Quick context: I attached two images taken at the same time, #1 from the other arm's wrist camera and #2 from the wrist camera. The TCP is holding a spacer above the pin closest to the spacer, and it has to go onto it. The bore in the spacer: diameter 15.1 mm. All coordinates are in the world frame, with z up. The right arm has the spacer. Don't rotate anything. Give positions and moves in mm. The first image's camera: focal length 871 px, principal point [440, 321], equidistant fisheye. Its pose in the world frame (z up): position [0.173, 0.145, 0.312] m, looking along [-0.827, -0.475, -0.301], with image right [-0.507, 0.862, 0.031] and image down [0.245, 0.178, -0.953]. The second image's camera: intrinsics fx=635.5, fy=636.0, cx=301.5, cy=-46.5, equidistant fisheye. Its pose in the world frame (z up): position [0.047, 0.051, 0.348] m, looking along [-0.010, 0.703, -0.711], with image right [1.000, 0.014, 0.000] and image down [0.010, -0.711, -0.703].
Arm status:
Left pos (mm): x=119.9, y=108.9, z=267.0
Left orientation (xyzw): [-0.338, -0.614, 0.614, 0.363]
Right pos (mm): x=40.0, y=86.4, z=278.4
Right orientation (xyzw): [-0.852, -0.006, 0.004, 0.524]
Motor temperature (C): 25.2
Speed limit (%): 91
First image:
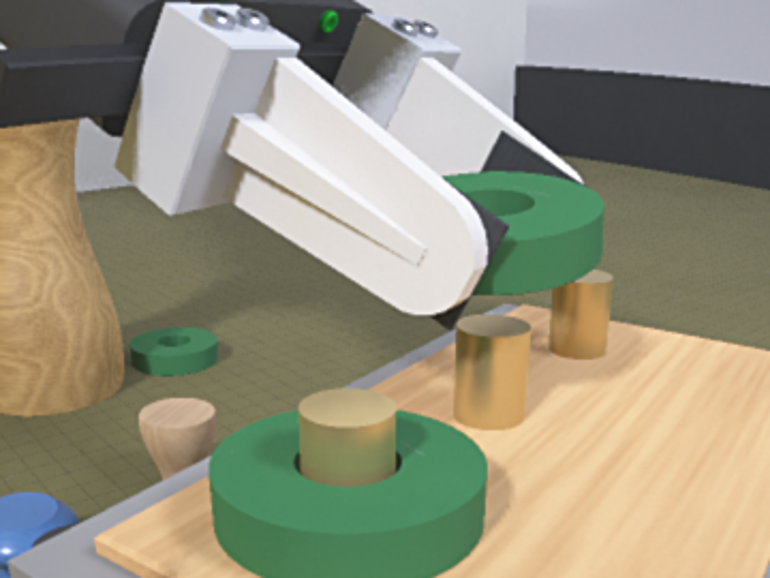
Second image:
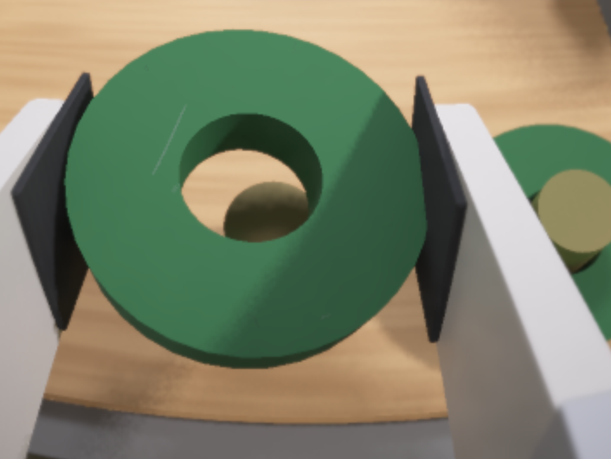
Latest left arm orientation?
[-0.338, -0.614, 0.614, 0.363]

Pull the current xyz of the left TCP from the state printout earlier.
x=119.9, y=108.9, z=267.0

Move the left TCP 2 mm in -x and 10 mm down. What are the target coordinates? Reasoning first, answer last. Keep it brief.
Now at x=119.9, y=108.9, z=267.0
Move by x=-2.0, y=0.0, z=-10.0
x: 119.9 - 2.0 = 117.9
y: 108.9 + 0.0 = 108.9
z: 267.0 - 10.0 = 257.0
Answer: x=117.9, y=108.9, z=257.0

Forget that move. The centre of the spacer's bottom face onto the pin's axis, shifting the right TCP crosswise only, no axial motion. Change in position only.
x=2.7, y=2.4, z=0.0
